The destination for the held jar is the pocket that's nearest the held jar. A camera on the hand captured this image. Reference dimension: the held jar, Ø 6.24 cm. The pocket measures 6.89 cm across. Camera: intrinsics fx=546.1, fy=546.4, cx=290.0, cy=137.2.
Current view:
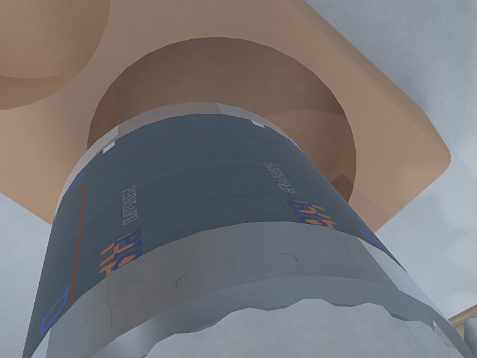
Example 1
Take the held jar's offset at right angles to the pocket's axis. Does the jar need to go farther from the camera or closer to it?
Closer to the camera, by 9.3 mm.
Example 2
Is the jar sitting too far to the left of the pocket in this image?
Yes
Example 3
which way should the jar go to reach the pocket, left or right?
right
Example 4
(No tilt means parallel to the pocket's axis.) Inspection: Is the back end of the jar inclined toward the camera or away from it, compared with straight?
The back end is inclined 8° toward the camera.
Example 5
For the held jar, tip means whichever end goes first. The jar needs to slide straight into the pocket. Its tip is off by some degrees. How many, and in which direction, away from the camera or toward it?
8 degrees, away from the camera.
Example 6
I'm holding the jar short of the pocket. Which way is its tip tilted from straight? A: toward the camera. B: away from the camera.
B
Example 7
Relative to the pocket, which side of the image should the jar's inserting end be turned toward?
Right
